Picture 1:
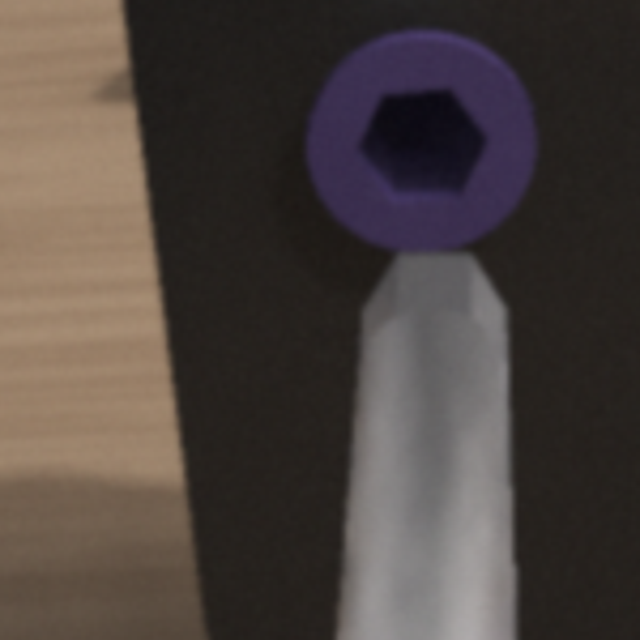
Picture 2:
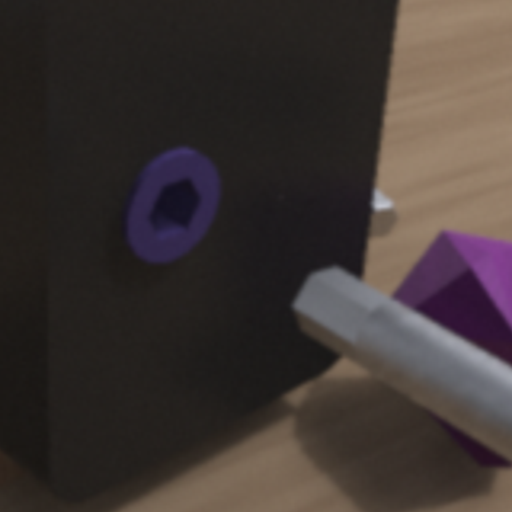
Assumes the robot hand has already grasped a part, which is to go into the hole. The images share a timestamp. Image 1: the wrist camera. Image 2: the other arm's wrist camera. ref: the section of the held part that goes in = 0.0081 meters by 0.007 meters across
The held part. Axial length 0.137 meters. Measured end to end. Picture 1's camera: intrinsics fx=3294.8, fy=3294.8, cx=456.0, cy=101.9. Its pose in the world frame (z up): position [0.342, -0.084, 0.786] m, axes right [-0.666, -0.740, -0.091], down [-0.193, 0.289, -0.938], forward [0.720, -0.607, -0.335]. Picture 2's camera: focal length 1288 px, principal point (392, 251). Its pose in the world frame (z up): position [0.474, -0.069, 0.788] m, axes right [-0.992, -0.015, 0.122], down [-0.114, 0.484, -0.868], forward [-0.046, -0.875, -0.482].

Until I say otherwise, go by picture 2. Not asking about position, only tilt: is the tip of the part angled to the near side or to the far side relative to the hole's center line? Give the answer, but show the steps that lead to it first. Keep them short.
If it were straight, the part would be seen about 56° from end-on
It's seen about 54° from end-on
Its back end leans 56 - 54 = 2° to the near side, so its tip points to the far side
Final answer: Far side
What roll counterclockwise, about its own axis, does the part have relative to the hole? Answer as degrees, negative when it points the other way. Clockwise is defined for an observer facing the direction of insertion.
-5
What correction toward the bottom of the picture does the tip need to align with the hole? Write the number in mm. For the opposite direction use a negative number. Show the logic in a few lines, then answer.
Tip at (315, 296), hole at (175, 208)
Gap along the axis ≈ 24.0 mm
Pushed straight in, it lands at (175, 215)
Its miss has a component of 5.7 px toward the bottom of the picture
Scale that way ≈ 8.18 px/mm
Offset = 5.7 / 8.18 = 0.7 mm
Final answer: -0.7
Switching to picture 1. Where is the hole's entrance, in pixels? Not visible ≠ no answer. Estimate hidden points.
(421, 146)
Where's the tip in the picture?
(434, 307)
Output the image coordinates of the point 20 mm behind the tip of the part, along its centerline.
(431, 456)
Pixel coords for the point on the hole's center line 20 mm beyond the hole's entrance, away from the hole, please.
(430, 265)
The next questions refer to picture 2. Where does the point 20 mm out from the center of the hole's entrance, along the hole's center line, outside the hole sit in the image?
(291, 275)
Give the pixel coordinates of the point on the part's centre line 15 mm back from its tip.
(413, 355)
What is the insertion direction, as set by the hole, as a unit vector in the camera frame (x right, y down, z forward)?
[-0.75, -0.40, 0.53]
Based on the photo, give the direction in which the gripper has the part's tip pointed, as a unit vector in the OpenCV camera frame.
[-0.73, -0.40, 0.56]
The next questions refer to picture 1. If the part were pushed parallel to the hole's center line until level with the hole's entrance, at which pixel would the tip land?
(423, 159)
